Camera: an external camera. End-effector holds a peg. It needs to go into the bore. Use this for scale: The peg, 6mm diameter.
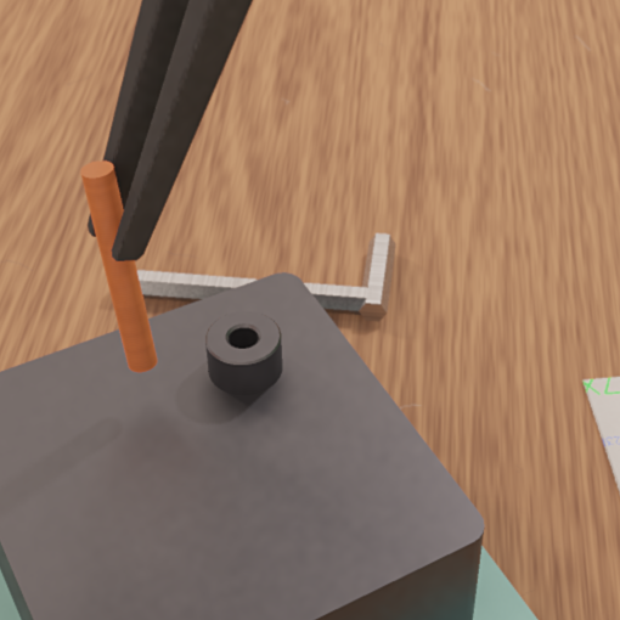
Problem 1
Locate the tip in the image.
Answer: [142, 362]
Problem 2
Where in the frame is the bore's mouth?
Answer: [243, 336]
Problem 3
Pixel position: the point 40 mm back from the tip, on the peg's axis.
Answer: [104, 201]
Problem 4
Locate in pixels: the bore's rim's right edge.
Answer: [258, 334]
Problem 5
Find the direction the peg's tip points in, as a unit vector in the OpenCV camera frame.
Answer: [0.05, 0.81, 0.58]
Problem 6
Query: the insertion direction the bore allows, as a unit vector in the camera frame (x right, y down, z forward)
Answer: [-0.05, 0.75, 0.66]
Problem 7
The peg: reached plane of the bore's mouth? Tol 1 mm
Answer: Yes
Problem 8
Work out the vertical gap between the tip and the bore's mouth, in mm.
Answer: 0.6 mm
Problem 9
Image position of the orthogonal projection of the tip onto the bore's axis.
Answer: [243, 334]
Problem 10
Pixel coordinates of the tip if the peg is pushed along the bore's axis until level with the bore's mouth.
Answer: [143, 364]
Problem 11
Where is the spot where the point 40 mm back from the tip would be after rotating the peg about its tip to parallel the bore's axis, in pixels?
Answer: [120, 214]
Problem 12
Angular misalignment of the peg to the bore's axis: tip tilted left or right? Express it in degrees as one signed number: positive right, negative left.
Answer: 4
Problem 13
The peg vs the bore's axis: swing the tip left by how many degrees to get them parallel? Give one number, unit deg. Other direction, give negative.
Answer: 4
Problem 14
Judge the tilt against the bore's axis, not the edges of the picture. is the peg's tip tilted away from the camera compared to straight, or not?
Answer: no
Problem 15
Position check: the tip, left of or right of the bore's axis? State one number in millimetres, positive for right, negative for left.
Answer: -21.2
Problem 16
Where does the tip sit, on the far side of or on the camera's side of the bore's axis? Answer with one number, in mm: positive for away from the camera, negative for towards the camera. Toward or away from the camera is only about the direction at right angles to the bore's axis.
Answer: -4.8
